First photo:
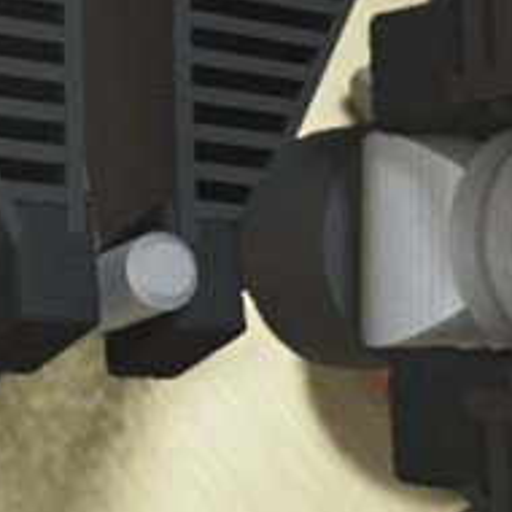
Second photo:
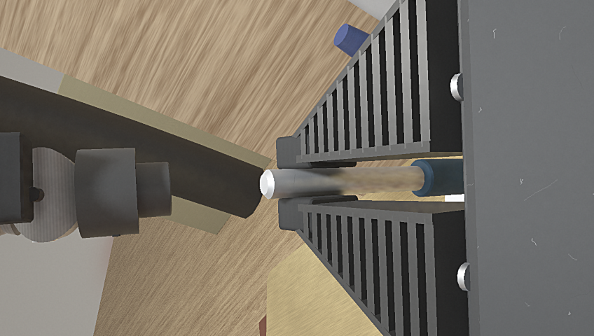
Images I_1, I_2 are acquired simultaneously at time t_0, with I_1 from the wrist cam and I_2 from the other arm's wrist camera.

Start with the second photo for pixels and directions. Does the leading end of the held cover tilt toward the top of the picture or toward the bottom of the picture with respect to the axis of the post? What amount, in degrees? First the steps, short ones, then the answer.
Leading end at (169, 188)
30 mm back along its center line: (42, 196)
If it were straight, that would be at (40, 194)
The difference has a component of 2.2 px toward the bottom of the picture
At about 4.2 px/mm, that's 2.2 / 4.2 = 0.5 mm
Its tail end leans asin(0.5 / 30) = 1° that way, so its leading end points toward the top of the picture
Answer: Up, 1 degree

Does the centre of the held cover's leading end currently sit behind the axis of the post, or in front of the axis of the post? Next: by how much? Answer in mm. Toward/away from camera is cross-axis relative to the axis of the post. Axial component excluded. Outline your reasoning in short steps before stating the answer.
The second photo: leading end at (169, 188), post at (263, 184)
The first photo: leading end at (296, 249), post at (168, 268)
Let g be the gap along the axis, d the offset away from the second photo's camera, and s the offset downward in the second photo
s ≈ 0.1 mm
In the second photo it looks 24.7 mm out along the axis: 0.92 g + 0.4 d = 24.7
In the first photo it looks 2.7 mm across the axis (down is positive): 0.93 d + 0.38 s = 2.7
Solving: g = 25.6 mm, d = 2.9 mm
Answer: Behind, 2.9 mm

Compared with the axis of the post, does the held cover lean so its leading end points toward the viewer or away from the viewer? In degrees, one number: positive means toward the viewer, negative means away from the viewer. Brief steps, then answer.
If it were straight, the held cover would be seen about 78° from end-on
It's seen about 87° from end-on
Its tail end leans 87 - 78 = 9° away from the viewer, so its leading end points toward the viewer
Answer: 9
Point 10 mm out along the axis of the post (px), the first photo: (214, 250)
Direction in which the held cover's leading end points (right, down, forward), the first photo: [-0.62, 0.04, 0.78]
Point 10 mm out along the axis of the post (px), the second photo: (230, 185)
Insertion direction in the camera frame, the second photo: [0.89, -0.03, 0.46]
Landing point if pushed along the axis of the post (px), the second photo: (259, 185)
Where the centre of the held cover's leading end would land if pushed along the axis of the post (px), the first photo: (170, 295)

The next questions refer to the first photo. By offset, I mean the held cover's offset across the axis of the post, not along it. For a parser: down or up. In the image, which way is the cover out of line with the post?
down

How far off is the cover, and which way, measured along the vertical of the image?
2.7 mm toward the bottom
